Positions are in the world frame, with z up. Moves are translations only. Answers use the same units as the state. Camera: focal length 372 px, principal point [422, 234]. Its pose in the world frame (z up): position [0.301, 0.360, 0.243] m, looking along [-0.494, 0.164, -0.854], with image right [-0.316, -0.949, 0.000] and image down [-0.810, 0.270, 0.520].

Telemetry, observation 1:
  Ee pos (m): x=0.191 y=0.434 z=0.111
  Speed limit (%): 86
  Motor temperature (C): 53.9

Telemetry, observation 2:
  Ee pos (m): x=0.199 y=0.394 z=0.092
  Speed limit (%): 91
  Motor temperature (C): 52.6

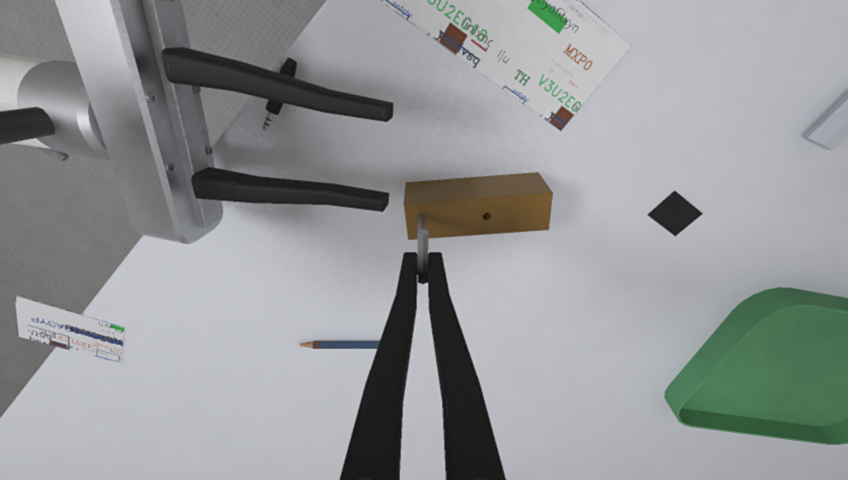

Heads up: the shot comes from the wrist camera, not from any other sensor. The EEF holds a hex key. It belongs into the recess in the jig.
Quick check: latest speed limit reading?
91%
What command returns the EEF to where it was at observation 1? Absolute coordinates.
x=0.191 y=0.434 z=0.111
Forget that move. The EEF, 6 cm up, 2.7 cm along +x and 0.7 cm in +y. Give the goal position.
x=0.226 y=0.401 z=0.152
